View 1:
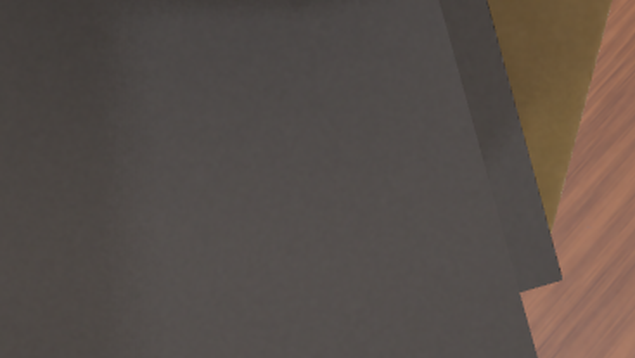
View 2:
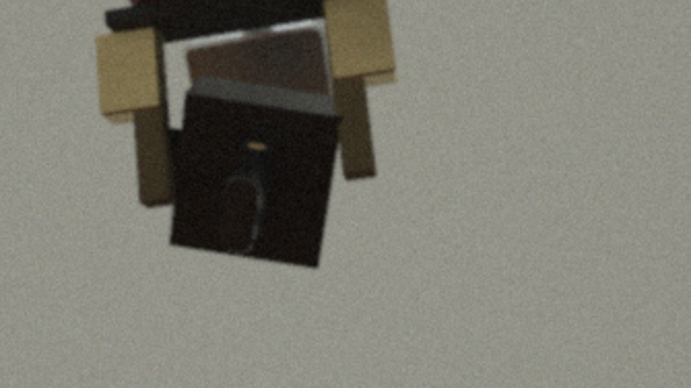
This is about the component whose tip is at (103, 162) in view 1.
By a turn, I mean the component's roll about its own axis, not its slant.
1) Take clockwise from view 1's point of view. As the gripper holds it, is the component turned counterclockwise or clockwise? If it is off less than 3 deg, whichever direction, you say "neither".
Counterclockwise
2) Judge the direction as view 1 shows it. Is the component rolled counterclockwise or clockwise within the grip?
Counterclockwise
